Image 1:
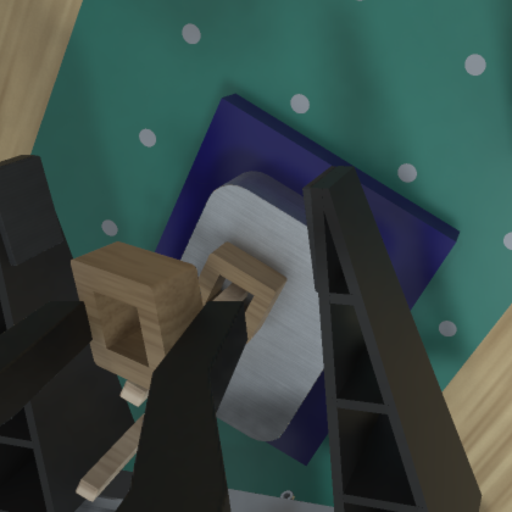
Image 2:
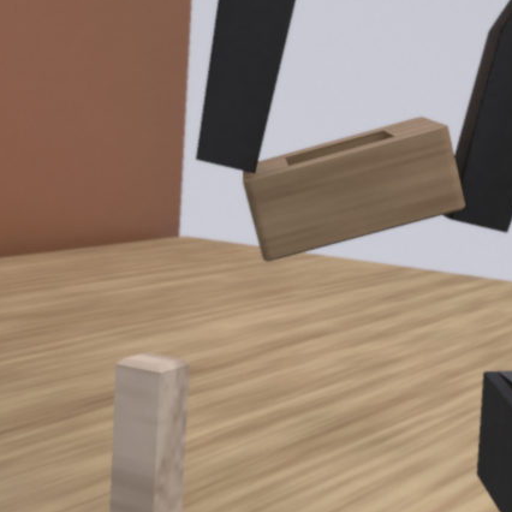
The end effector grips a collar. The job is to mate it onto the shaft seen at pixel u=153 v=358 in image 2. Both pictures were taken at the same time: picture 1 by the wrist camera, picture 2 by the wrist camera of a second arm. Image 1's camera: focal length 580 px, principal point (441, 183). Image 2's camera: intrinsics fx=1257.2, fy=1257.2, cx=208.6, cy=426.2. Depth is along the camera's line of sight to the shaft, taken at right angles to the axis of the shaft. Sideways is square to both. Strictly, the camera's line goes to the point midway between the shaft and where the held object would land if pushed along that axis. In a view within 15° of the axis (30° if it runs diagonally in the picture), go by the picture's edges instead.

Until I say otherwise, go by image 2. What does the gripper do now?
Tilt the collar's back end 19° to the right, pivoting on its leading end. Roll it 30° clockwise, as seen from its back end. Move the collar 23.8 mm to the left and 37.8 mm toward the viewer. Then push it straight on.
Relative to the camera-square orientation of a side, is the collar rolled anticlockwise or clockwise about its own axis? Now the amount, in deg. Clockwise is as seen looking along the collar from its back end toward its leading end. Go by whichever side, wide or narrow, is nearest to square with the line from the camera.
Anticlockwise, 3°
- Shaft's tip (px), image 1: (131, 395)
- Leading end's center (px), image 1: (164, 305)
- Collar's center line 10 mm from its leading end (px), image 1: (123, 327)
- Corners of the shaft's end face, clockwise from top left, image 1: (126, 385), (141, 394), (135, 405), (120, 396)
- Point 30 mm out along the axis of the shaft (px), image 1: (41, 482)
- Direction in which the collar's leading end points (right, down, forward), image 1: [0.47, -0.29, 0.83]
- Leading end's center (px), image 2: (355, 223)
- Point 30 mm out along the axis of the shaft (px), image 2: (166, 82)
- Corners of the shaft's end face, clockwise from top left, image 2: (123, 358), (148, 352), (182, 359), (158, 365)
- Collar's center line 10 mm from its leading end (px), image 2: (338, 151)
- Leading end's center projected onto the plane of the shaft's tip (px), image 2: (347, 314)
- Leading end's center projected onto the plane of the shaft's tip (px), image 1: (196, 279)
